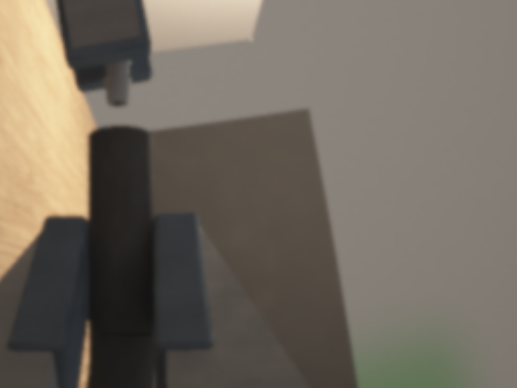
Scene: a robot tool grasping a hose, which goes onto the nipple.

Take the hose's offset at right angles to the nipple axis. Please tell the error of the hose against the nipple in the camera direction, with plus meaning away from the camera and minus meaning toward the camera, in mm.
-2.8 mm
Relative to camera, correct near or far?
Far
